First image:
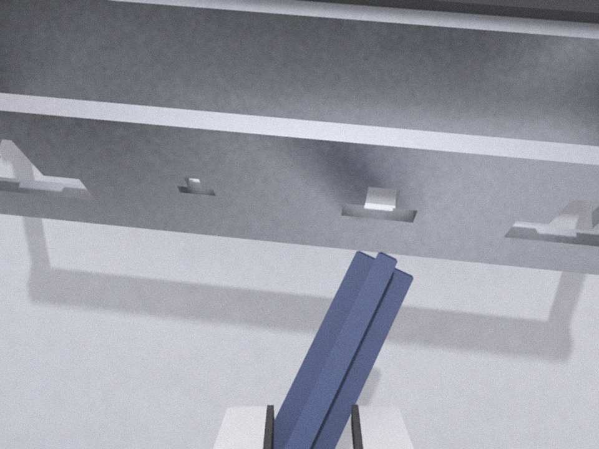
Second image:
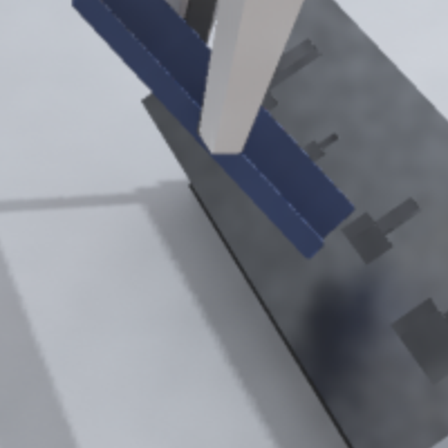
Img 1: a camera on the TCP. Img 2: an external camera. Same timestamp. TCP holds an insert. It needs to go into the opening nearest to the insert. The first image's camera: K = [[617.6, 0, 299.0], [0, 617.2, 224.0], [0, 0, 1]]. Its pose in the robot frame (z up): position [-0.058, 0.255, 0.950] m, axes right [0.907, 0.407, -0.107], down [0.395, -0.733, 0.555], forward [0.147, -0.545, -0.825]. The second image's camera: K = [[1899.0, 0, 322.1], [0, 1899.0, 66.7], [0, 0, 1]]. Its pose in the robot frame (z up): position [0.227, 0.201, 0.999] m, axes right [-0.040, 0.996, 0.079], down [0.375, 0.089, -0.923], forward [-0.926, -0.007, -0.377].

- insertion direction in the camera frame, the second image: [0.46, 0.73, 0.50]
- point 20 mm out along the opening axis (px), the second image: (324, 131)
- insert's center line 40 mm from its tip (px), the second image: (150, 35)
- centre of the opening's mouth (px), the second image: (385, 225)
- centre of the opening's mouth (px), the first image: (380, 204)
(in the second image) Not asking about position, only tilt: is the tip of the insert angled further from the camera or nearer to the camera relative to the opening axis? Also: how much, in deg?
nearer, 20°
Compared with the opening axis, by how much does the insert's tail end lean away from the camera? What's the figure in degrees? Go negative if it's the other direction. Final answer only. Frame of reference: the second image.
20
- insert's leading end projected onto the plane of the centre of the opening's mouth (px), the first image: (389, 224)
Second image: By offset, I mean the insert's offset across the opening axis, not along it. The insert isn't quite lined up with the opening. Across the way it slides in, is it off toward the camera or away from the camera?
toward
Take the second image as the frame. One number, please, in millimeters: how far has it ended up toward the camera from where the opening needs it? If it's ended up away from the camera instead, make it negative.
+2.5 mm
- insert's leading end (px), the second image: (329, 230)
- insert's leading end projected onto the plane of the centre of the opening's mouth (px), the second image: (349, 259)
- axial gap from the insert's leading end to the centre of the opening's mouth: 6.5 mm
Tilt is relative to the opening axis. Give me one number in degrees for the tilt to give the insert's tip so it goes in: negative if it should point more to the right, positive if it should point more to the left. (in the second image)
+9°
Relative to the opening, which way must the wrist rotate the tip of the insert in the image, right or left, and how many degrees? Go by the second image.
Left, 9 degrees
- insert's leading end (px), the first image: (386, 260)
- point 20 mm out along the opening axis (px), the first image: (371, 331)
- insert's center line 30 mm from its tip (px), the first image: (304, 434)
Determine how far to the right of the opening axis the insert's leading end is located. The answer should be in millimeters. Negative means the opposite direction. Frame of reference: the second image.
-7.4
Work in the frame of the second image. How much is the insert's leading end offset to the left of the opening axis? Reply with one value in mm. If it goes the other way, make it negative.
7.4
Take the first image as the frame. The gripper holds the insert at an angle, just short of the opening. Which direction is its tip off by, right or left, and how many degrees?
Right, 21 degrees
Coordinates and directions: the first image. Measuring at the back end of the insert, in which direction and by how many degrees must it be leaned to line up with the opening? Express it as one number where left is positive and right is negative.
-21°
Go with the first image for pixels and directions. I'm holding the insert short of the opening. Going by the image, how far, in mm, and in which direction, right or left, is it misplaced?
1.6 mm, right
